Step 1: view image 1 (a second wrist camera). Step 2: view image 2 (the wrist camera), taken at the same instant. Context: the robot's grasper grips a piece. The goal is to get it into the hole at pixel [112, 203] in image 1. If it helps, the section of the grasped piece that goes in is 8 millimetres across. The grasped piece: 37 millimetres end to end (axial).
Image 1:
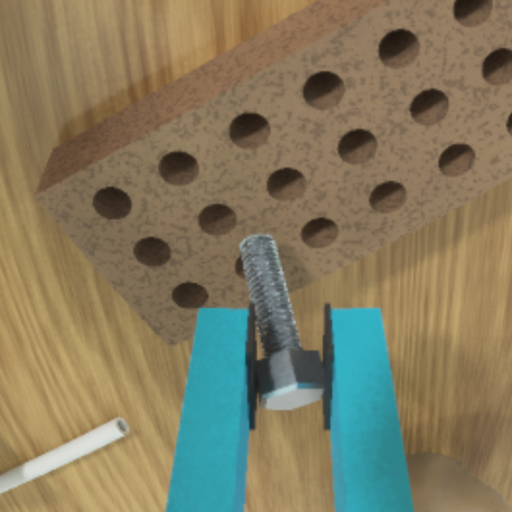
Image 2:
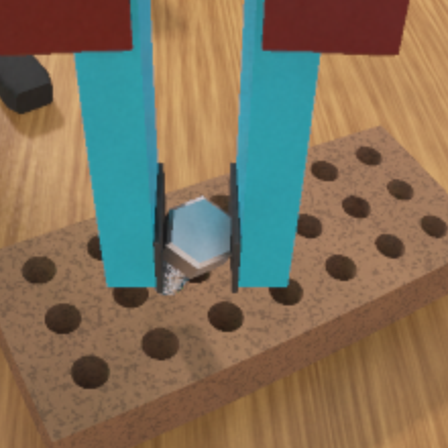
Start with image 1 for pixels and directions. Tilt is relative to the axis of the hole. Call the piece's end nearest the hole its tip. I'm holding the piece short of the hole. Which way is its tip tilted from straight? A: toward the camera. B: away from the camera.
A
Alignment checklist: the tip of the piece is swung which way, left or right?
left
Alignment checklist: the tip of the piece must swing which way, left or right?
right
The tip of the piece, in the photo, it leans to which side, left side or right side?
left
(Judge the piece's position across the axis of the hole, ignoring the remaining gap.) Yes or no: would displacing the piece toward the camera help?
Yes
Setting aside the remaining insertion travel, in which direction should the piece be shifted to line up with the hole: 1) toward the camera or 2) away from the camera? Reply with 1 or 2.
1
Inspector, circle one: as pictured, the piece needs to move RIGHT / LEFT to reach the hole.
Left
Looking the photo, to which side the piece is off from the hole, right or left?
Right
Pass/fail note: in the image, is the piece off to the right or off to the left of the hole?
Off to the right
